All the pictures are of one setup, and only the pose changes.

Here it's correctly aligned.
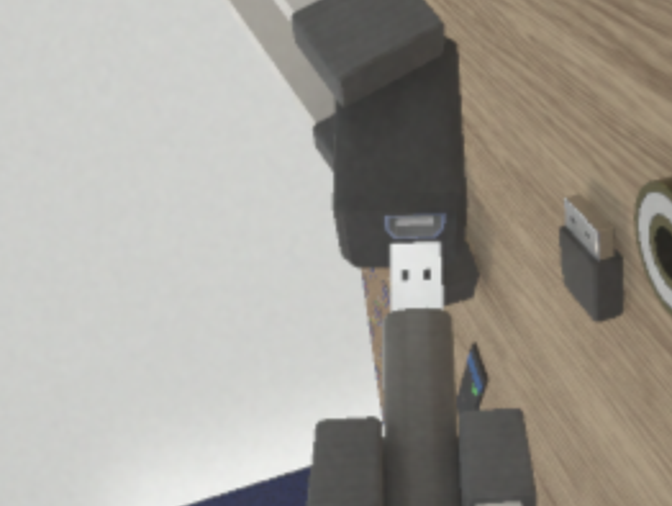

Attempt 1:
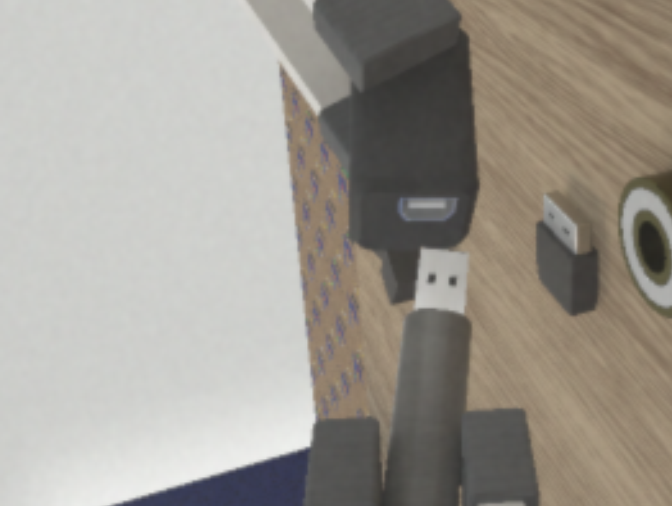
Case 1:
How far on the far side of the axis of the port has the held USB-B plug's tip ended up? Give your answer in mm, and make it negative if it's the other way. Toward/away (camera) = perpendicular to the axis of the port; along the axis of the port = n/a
0

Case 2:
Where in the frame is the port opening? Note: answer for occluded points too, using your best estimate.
(427, 209)

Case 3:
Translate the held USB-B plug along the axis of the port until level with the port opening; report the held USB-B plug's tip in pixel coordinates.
(441, 209)

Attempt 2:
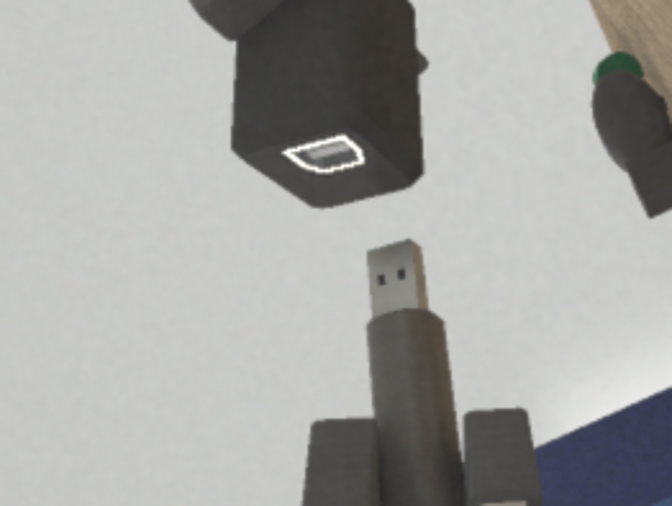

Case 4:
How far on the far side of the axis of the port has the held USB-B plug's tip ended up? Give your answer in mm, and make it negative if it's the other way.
21

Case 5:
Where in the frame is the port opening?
(328, 155)

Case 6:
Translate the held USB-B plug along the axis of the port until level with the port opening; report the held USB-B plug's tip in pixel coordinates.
(396, 209)

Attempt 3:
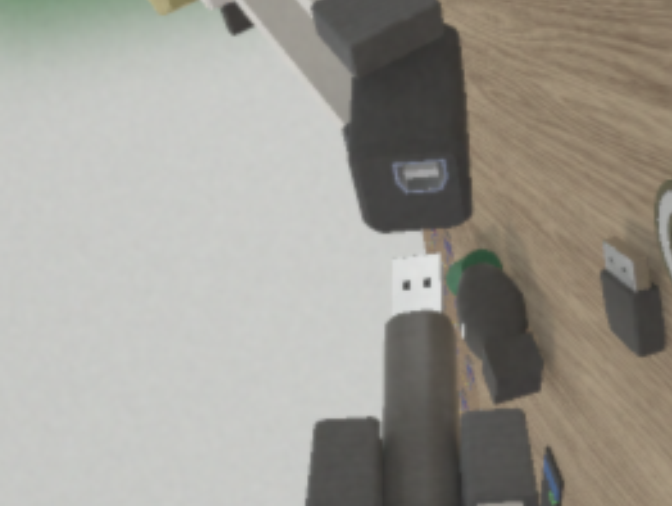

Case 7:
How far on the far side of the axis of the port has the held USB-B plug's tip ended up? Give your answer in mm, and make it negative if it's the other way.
-3

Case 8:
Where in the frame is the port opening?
(421, 176)

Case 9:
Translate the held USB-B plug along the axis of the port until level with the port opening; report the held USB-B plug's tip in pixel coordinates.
(419, 165)

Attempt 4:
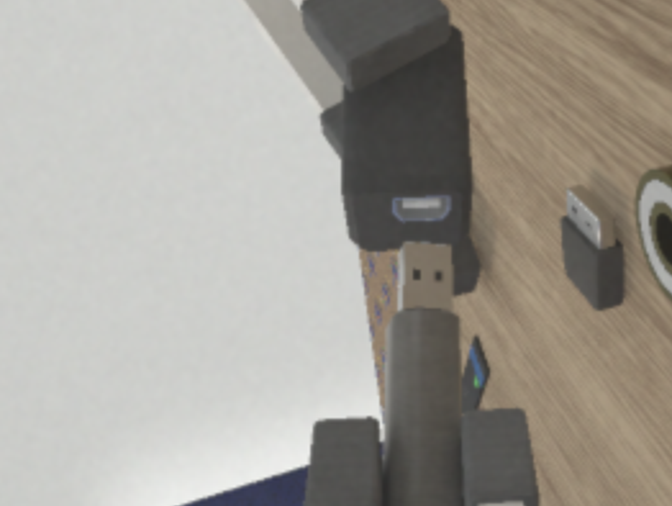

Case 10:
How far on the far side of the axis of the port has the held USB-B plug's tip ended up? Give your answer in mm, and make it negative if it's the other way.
-2

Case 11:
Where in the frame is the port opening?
(421, 209)

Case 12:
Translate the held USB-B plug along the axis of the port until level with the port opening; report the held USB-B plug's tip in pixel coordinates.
(421, 205)

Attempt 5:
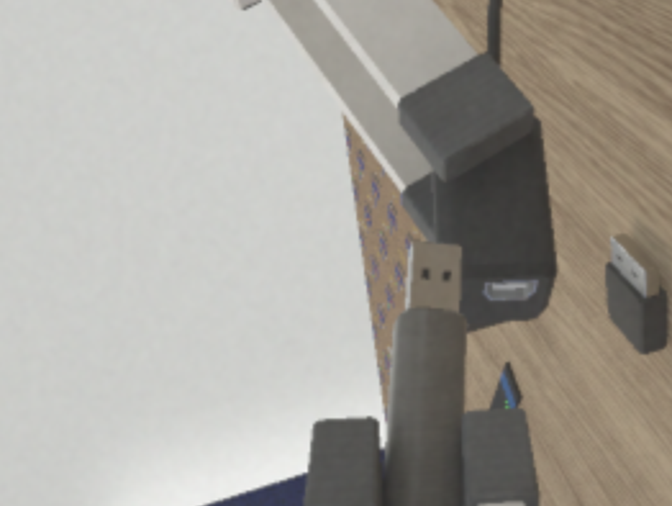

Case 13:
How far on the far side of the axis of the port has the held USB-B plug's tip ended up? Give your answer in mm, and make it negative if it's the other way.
-25

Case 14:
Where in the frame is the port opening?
(510, 290)

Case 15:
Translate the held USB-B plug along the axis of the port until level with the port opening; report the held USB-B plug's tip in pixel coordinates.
(432, 241)

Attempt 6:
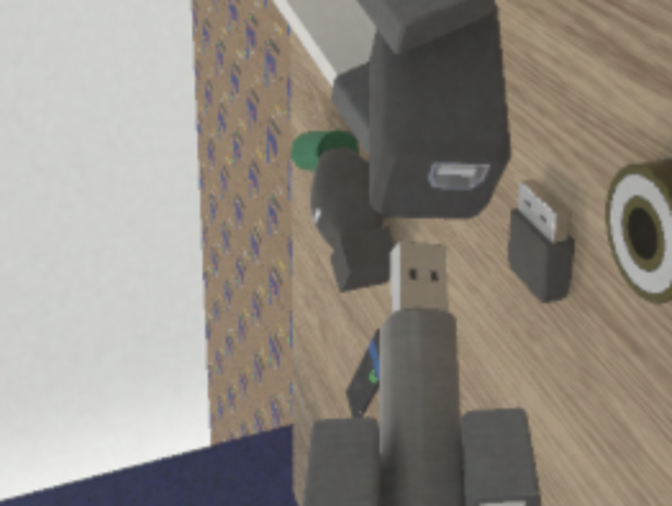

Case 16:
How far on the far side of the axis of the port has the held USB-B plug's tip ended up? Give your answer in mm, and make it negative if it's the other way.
0

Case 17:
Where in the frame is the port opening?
(456, 176)

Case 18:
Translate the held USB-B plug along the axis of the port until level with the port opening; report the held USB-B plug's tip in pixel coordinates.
(413, 178)

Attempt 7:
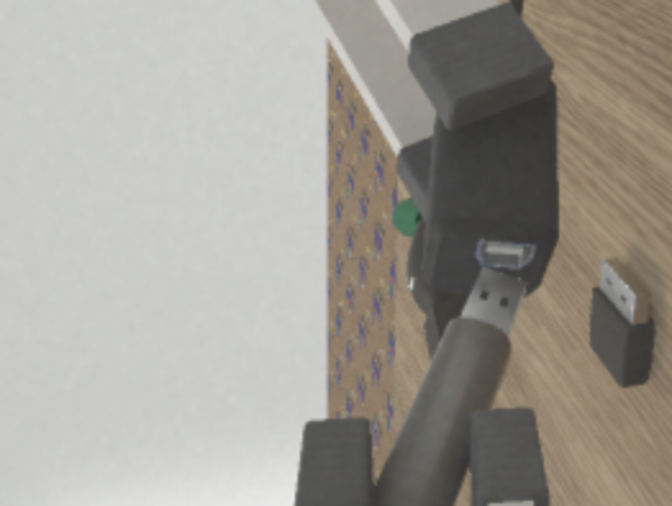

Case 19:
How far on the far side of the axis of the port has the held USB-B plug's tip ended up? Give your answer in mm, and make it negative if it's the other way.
2

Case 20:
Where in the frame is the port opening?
(504, 254)

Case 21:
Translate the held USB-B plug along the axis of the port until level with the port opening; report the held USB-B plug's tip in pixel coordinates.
(503, 261)
